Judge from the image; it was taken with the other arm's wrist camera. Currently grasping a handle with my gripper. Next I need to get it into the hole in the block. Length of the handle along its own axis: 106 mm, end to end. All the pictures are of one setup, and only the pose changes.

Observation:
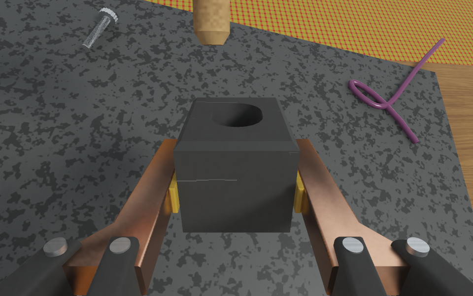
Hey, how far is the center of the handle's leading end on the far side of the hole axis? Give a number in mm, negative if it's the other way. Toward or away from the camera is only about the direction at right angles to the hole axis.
+4
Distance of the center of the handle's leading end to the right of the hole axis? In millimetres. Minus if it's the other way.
-8
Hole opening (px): (236, 113)
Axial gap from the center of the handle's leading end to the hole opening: 25 mm

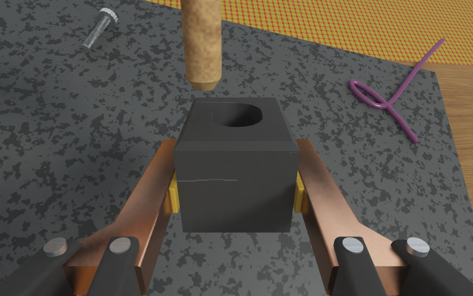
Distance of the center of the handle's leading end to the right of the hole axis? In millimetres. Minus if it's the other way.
-12
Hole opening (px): (236, 113)
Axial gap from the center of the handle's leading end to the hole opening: 11 mm

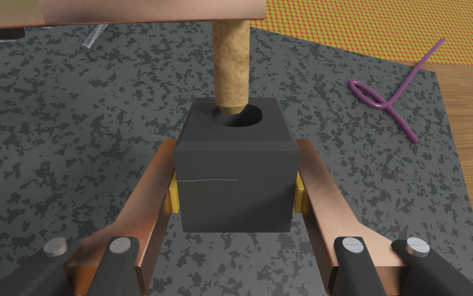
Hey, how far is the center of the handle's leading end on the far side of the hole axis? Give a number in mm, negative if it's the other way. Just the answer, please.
0
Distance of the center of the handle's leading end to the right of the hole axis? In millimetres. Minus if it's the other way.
-2
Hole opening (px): (236, 113)
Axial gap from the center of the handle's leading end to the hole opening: 2 mm

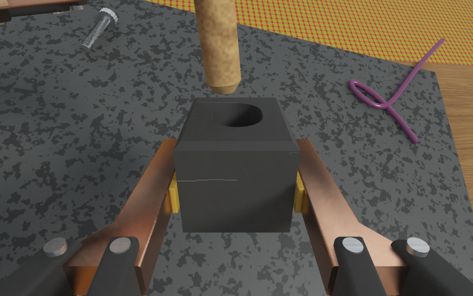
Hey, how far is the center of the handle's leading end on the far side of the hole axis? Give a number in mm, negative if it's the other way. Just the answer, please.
-2
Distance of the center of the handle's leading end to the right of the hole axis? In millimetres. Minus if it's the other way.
-4
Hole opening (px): (236, 113)
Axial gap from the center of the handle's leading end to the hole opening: 10 mm

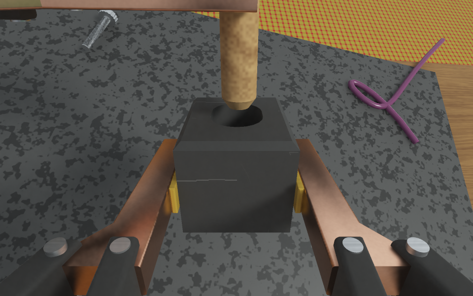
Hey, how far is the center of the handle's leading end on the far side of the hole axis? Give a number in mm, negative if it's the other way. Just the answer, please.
-3
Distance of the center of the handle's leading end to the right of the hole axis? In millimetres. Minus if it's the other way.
+1
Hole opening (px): (236, 113)
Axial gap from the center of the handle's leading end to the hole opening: 5 mm

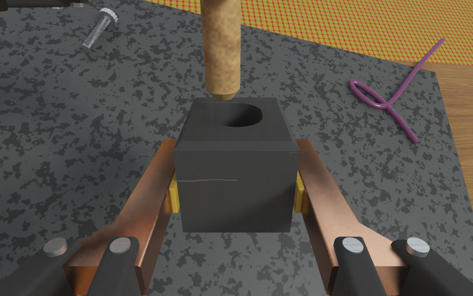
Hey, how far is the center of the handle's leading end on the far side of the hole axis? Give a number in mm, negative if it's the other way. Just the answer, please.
0
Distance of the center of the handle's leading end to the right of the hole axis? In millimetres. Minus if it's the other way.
-5
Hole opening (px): (236, 113)
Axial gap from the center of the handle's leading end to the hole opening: 8 mm

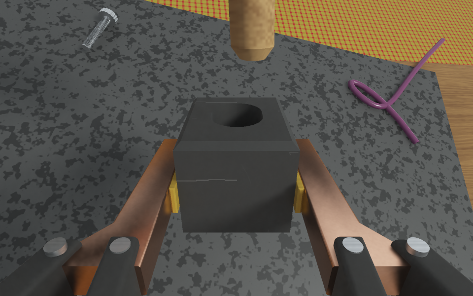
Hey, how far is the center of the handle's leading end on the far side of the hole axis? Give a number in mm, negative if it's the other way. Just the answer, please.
-2
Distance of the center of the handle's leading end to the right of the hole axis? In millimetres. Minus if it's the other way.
+5
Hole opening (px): (236, 113)
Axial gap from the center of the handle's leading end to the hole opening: 21 mm
